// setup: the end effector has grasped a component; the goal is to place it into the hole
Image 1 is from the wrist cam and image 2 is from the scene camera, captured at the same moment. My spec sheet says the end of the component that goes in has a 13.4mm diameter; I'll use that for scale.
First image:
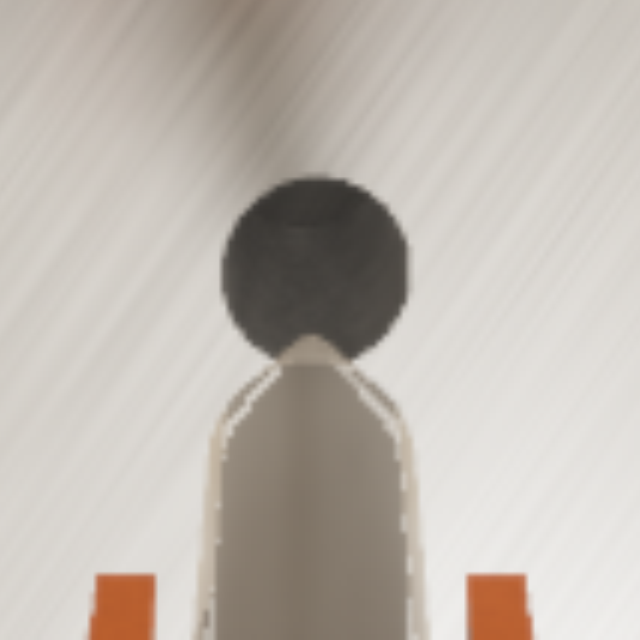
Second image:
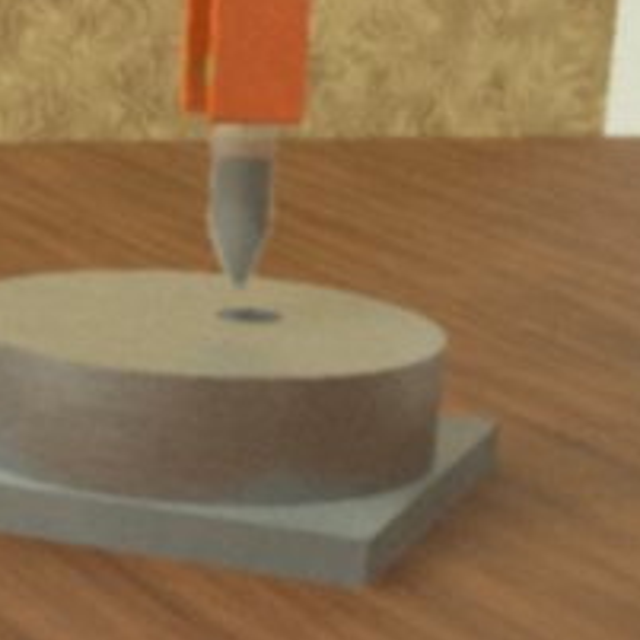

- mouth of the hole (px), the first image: [316, 272]
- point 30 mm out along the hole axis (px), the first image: [340, 535]
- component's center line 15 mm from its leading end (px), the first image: [311, 495]

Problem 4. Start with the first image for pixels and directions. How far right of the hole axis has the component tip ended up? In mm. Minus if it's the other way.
-0.9

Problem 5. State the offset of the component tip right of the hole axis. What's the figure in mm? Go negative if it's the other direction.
-0.9
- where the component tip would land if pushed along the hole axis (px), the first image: [307, 313]
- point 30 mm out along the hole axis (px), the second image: [260, 174]

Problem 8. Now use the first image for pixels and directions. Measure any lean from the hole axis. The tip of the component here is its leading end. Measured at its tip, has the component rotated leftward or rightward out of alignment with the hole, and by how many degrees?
Rightward, 3°
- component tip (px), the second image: [237, 286]
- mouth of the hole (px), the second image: [249, 315]
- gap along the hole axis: 6.1 mm

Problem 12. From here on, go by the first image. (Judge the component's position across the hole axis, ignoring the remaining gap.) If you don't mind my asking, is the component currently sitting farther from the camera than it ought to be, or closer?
farther

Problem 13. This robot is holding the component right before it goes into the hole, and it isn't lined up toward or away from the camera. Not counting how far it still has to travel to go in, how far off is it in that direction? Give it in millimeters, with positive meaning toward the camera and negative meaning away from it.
-2.9 mm
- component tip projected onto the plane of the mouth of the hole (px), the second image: [235, 315]
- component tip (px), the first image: [311, 359]
